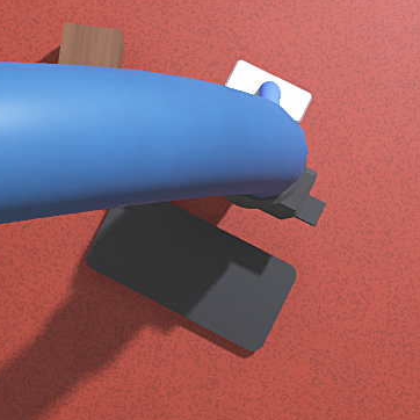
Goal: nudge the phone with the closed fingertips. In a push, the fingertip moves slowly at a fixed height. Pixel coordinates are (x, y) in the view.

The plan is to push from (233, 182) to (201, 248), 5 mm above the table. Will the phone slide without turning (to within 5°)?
Yes
